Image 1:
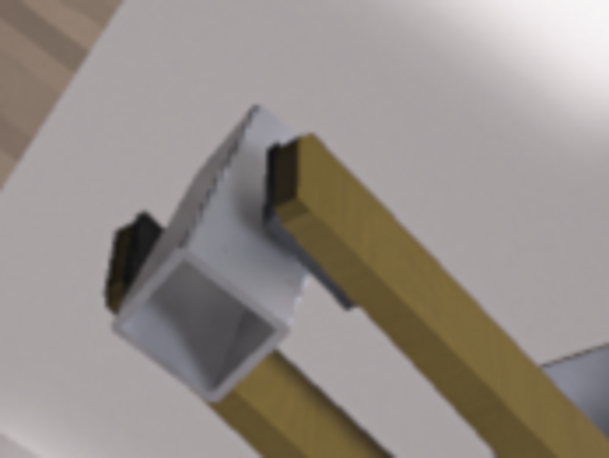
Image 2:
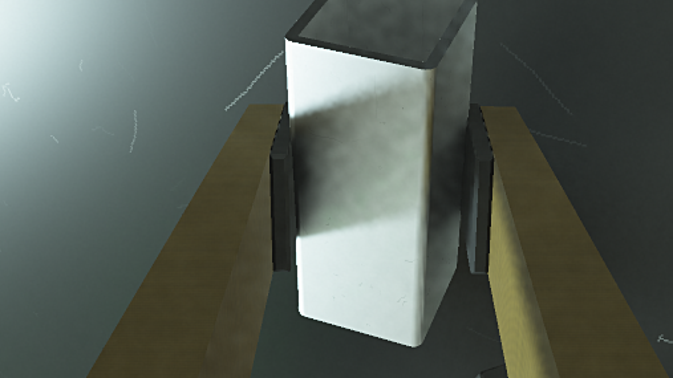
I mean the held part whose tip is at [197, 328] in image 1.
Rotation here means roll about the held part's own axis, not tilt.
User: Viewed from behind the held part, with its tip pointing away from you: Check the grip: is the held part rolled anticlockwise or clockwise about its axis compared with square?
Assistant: Clockwise

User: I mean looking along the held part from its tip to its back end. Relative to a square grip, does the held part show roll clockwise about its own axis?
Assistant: No

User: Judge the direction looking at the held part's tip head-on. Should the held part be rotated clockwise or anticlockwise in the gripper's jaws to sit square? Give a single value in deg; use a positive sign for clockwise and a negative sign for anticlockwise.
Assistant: 20
